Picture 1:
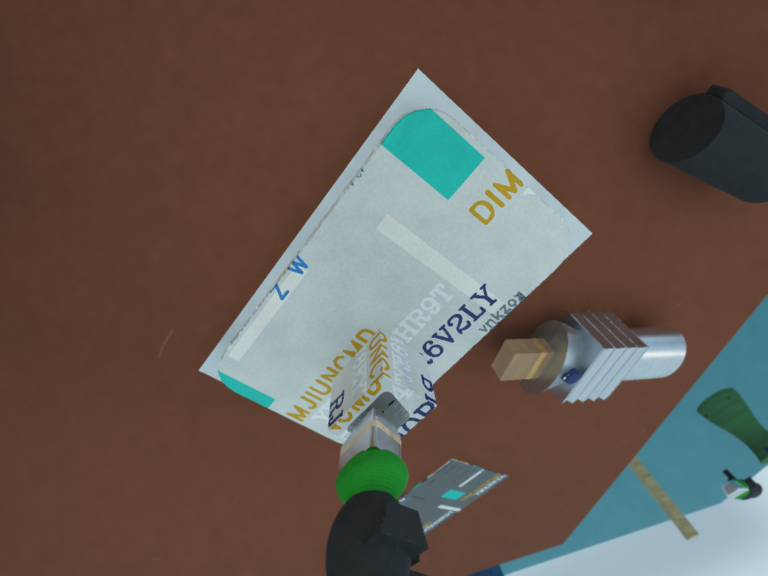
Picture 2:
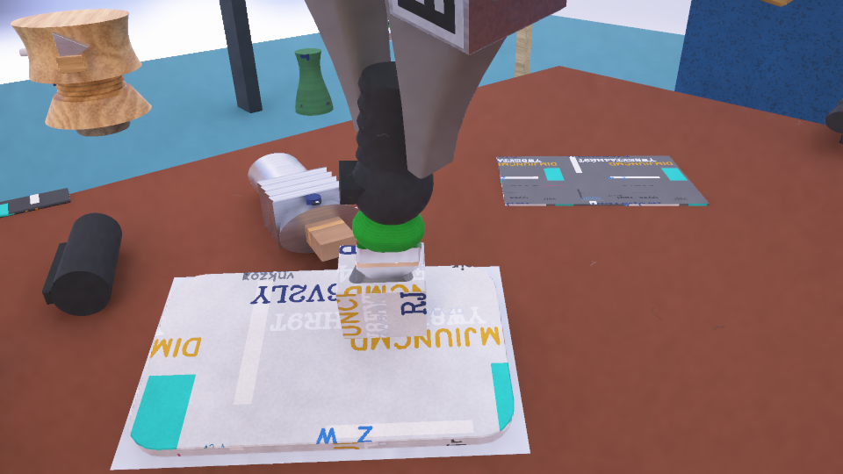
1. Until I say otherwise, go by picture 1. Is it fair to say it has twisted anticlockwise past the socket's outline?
Yes
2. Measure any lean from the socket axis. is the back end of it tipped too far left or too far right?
left
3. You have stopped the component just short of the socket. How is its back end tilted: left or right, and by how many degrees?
Left, 4°
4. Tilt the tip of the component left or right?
Left
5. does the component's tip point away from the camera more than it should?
no
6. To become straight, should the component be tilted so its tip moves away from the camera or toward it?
It should be tilted so its tip moves away from the camera.
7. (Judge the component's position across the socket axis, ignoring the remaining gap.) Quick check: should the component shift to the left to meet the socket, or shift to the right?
It should shift to the right.
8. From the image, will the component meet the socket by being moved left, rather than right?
No
